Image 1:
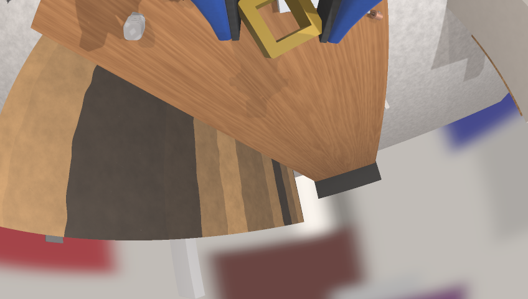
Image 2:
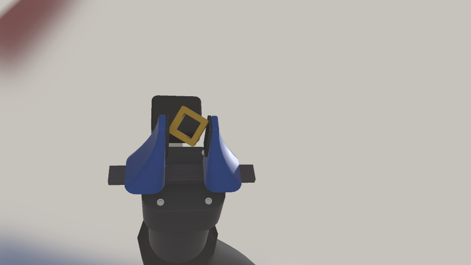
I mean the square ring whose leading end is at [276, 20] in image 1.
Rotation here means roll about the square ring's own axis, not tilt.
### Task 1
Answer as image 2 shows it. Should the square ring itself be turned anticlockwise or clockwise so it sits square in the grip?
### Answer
anticlockwise
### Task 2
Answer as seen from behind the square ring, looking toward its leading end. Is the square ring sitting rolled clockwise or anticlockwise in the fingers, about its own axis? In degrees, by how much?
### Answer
anticlockwise, 30°
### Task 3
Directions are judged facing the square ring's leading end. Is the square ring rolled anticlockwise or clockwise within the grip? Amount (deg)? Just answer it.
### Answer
clockwise, 30°
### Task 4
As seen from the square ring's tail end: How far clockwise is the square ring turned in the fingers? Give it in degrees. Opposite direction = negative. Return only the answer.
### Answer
-30
